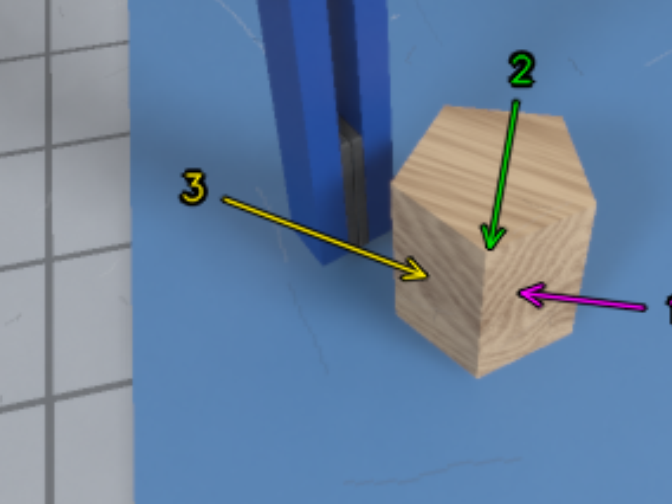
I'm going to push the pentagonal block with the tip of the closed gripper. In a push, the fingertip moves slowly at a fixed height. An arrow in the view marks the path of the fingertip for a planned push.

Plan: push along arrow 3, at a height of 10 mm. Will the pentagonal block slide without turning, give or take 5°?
No.
